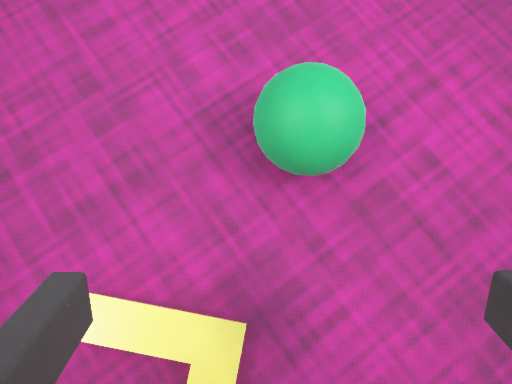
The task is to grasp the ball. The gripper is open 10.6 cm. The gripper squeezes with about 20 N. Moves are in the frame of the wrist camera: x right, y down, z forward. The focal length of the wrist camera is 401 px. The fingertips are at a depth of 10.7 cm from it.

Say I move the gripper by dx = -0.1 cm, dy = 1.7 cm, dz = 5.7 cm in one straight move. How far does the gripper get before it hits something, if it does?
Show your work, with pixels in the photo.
Path of the gripper's tip: (289, 296) to (276, 302)
Height above the table: 6.7 cm to 0.8 cm
After 5.4 cm, a finger hits the Z-shaped block at (140, 318).
Answer: About 5.4 cm

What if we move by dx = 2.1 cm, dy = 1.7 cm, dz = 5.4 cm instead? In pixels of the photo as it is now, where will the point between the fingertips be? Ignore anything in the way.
(330, 303)

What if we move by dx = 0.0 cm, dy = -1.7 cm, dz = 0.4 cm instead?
(288, 232)

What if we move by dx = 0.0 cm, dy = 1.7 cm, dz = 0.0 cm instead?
(289, 360)
